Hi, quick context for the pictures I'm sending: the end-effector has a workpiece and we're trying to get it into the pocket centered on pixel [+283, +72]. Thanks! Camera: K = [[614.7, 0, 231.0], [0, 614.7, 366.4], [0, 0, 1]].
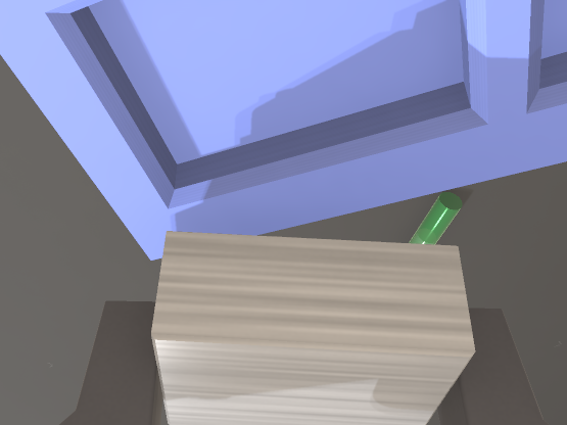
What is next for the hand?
Twist the workpiece 21 degrees counterclockwise, as seen from its rear end. Shift the workpiece 0.0016 m left and 0.0389 m towards the camera. Then slide it straight in.
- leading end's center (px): [301, 293]
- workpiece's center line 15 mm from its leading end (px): [300, 364]
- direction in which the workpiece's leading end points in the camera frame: [0.06, -0.86, 0.50]
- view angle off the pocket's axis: 34 degrees
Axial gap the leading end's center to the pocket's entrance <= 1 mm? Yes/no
no
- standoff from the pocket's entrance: 0.0077 m
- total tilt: 2 degrees
